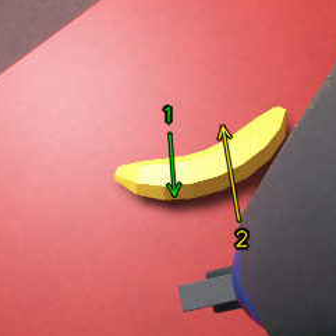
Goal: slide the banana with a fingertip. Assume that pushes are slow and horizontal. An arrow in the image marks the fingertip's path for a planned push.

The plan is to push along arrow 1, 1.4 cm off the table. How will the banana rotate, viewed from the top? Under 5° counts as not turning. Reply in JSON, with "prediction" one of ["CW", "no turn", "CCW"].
{"prediction": "CCW"}
